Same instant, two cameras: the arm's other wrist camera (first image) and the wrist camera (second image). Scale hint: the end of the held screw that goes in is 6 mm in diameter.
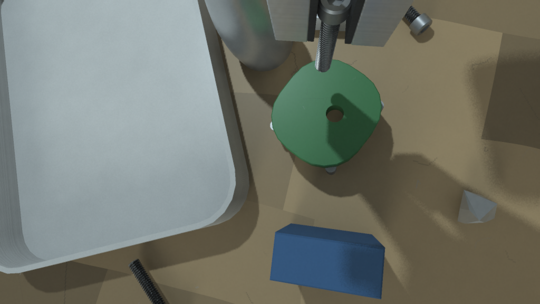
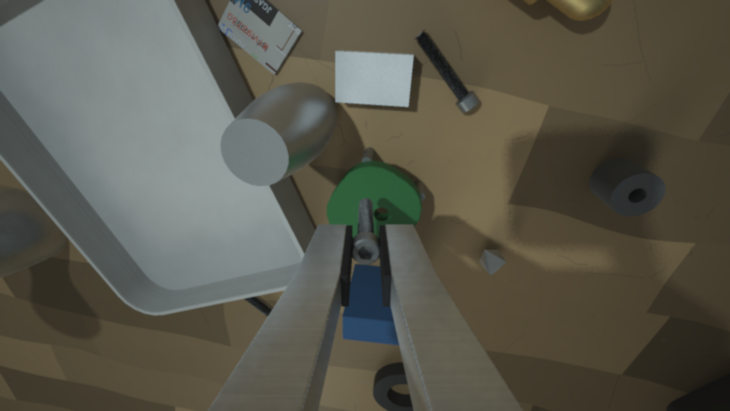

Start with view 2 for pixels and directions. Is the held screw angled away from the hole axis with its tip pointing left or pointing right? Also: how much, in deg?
6° left
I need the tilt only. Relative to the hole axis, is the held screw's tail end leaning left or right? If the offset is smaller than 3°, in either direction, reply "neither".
Right
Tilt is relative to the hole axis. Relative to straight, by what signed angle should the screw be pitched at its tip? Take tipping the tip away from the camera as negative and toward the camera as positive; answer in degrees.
+6°
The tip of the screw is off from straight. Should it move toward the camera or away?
toward
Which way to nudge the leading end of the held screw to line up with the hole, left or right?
Right
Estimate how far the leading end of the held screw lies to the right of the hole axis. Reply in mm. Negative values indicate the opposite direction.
-7.8
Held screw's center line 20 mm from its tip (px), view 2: [365, 225]
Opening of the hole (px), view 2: [381, 214]
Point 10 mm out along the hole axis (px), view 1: [334, 107]
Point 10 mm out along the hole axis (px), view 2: [379, 224]
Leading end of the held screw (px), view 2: [365, 204]
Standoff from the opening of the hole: 17.3 mm
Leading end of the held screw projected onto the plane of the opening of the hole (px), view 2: [370, 187]
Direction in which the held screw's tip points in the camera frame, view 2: [0.00, -0.38, 0.92]
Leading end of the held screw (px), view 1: [322, 65]
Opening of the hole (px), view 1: [334, 113]
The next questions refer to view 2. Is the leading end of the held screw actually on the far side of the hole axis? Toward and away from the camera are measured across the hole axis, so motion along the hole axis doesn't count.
No
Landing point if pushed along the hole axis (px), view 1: [324, 81]
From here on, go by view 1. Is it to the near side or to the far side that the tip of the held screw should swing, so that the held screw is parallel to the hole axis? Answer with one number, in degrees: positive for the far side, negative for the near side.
4
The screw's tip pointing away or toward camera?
toward
